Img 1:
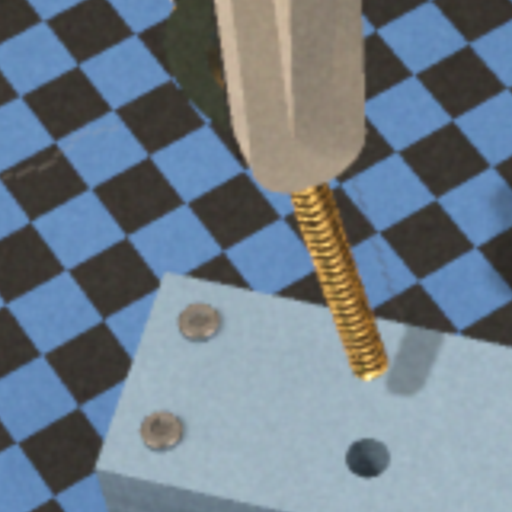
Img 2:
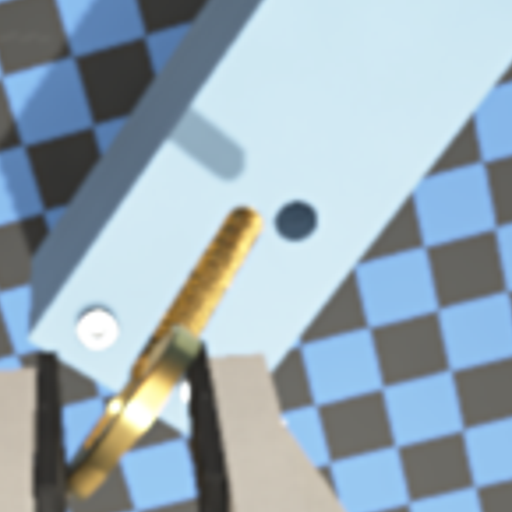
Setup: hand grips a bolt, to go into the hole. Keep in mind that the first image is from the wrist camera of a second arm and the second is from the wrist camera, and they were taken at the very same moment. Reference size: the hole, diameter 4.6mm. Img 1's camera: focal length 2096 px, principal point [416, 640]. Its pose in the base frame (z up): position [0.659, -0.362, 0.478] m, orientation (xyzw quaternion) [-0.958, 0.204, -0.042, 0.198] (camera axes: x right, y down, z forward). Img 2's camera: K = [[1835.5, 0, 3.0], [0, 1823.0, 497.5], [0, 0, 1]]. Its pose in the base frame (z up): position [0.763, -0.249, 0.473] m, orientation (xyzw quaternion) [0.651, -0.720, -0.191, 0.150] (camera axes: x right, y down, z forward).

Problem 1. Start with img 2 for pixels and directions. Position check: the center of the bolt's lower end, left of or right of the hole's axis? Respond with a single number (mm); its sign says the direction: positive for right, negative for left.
-4.9
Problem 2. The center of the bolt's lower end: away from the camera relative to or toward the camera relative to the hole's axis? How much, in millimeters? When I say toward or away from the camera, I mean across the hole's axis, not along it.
4.2 mm toward
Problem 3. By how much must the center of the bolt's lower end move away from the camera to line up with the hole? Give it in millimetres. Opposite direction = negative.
+4.2
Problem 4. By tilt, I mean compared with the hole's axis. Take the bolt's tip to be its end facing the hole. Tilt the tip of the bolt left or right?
Left
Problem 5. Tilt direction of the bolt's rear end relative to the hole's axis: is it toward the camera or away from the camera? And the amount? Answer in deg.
1° away
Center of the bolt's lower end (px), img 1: [371, 367]
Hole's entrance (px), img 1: [367, 457]
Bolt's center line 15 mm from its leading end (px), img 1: [331, 254]
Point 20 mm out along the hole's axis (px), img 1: [363, 356]
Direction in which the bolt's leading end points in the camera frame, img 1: [0.24, 0.62, 0.74]
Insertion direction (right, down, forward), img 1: [0.00, 0.40, 0.92]
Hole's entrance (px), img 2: [296, 221]
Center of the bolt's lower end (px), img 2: [245, 221]
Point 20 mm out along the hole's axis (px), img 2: [318, 291]
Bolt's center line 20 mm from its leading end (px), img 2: [187, 315]
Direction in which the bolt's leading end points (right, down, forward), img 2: [0.37, -0.55, 0.75]
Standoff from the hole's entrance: 7.0 mm
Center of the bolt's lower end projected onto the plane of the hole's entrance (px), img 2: [239, 198]
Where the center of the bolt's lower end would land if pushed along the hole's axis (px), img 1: [372, 402]
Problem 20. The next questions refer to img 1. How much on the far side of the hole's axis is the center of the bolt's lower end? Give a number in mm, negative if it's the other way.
+6.5
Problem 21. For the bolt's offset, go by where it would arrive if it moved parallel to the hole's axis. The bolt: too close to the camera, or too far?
Too far
